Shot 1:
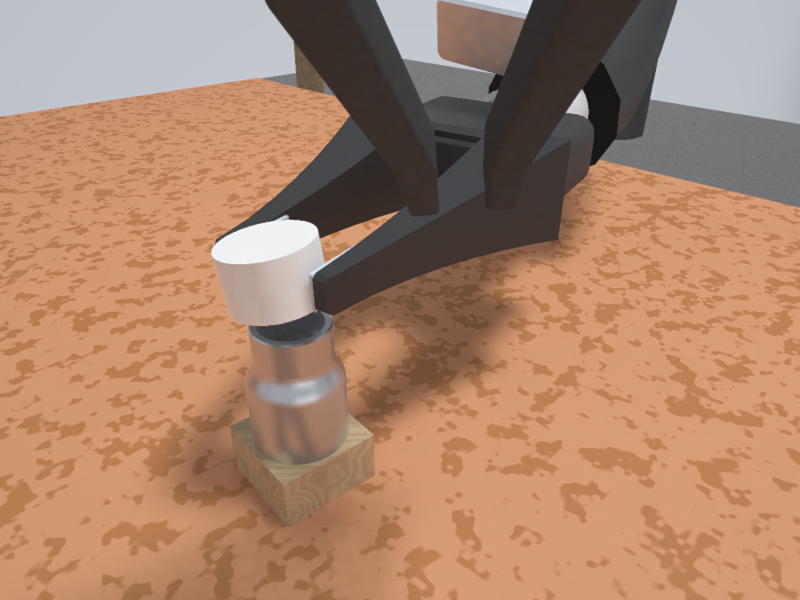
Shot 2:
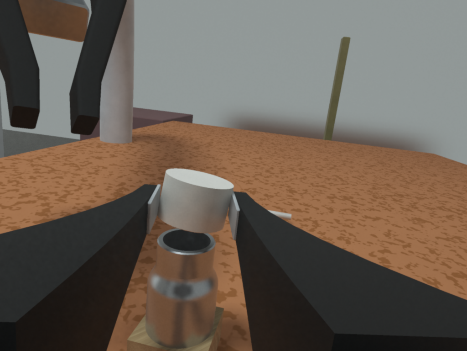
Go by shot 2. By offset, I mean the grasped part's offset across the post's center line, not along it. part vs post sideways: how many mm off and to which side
1 mm, right
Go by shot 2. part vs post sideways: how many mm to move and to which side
1 mm, left
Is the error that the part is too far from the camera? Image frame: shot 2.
Yes
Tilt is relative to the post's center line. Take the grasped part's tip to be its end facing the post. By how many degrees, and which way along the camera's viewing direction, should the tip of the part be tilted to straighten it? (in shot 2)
3° away from the camera
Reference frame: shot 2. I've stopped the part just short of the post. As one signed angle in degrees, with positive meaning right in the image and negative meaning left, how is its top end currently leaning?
8°
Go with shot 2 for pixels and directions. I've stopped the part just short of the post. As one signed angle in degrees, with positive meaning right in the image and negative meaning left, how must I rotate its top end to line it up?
-8°
